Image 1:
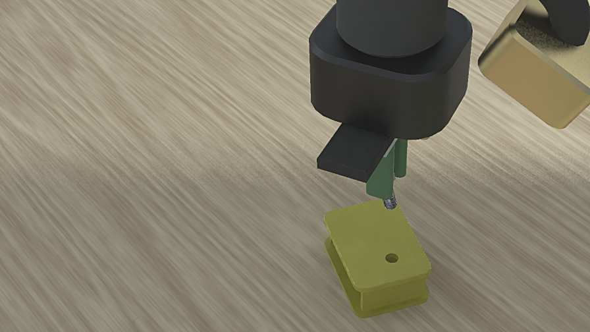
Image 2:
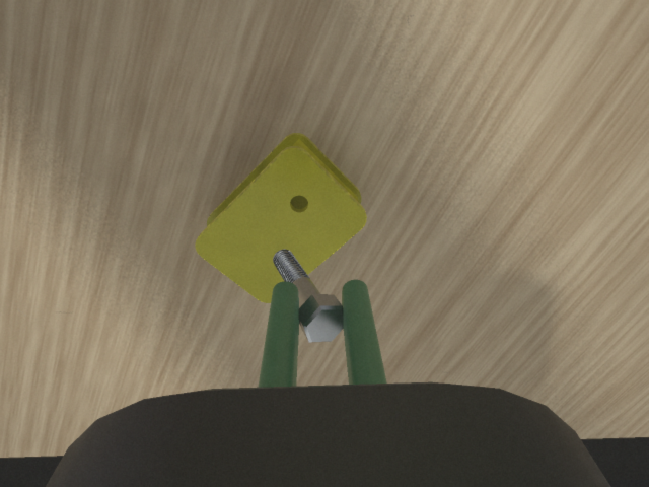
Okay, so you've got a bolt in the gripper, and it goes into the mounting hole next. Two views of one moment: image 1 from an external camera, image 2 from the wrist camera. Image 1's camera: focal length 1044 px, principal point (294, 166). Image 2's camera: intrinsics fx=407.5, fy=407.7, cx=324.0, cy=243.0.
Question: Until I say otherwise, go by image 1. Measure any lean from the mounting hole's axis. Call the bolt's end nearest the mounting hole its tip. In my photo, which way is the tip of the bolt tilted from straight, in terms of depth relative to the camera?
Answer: Away from the camera
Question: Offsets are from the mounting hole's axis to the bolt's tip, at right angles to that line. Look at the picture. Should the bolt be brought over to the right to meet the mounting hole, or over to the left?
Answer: right
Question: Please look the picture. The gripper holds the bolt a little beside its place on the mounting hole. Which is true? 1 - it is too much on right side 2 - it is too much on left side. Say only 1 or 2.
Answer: 2
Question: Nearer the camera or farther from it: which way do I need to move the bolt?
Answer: Nearer the camera.
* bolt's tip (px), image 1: (390, 204)
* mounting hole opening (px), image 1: (391, 258)
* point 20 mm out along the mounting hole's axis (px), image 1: (393, 228)
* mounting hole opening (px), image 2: (299, 204)
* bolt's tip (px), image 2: (282, 258)
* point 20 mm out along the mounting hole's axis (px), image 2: (297, 230)
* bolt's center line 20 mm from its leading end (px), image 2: (308, 297)
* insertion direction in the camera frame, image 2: [-0.02, -0.47, 0.88]
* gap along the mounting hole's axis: 30.9 mm
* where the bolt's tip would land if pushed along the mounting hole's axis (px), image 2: (288, 212)
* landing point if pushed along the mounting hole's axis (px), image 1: (388, 250)
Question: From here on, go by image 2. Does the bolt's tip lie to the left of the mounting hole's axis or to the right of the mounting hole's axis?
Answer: left
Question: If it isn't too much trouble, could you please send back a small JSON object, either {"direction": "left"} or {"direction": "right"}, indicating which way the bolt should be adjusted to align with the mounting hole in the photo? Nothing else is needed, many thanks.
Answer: {"direction": "right"}
